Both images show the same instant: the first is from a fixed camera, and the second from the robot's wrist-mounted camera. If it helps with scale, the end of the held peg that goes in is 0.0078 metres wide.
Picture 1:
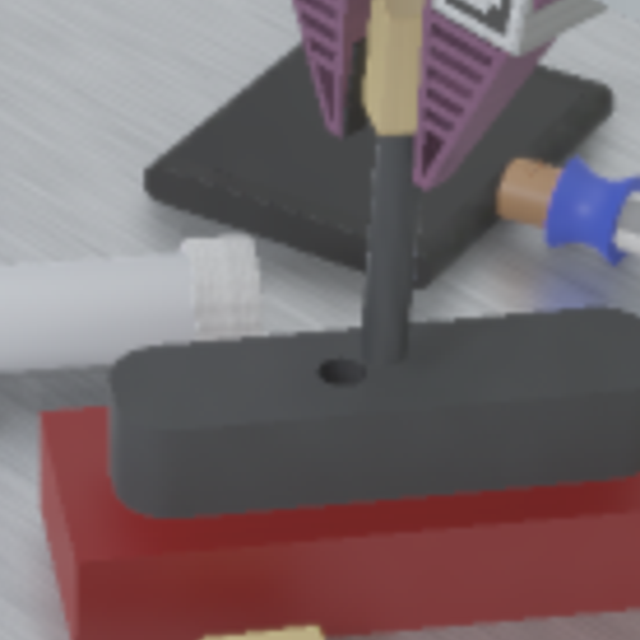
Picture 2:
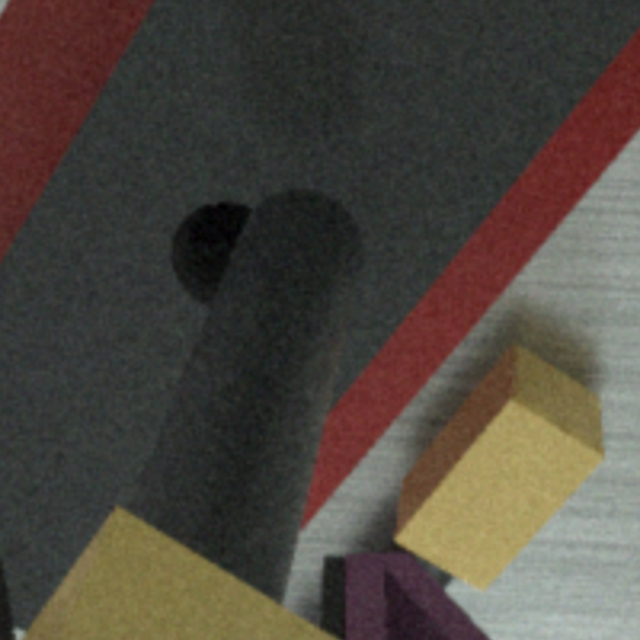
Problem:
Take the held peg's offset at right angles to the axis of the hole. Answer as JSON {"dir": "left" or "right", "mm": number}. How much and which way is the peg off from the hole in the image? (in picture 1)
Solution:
{"dir": "right", "mm": 6.3}

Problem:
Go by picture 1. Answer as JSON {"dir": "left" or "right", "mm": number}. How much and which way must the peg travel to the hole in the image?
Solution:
{"dir": "left", "mm": 6.3}

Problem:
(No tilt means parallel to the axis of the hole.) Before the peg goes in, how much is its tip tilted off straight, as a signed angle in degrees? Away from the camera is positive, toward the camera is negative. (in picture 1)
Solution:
-2°

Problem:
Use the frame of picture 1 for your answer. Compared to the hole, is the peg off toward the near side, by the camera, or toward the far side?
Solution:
Toward the near side, 1.3 mm.

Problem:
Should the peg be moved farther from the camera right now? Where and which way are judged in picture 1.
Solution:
Yes
